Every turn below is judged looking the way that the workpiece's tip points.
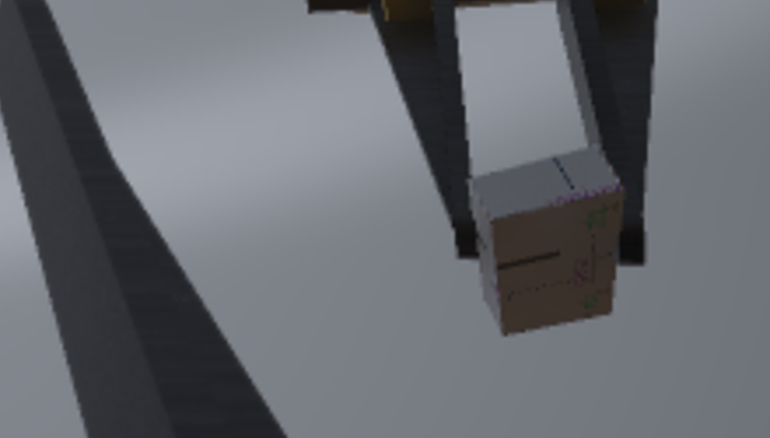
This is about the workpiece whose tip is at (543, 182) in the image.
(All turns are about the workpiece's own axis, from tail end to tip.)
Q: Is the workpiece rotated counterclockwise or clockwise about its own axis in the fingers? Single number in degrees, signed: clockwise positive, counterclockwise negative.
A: 18

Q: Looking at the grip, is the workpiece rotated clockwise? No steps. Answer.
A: Yes
